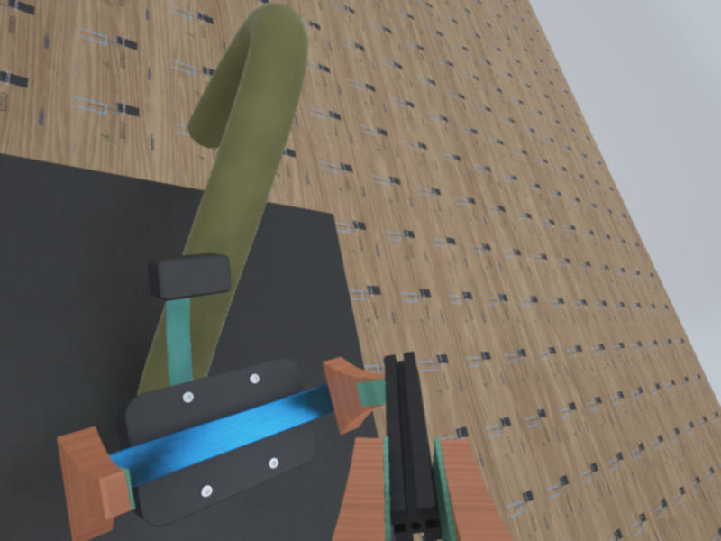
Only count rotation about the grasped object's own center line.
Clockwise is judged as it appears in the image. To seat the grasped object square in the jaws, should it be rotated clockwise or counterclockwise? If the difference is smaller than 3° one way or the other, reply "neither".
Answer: clockwise
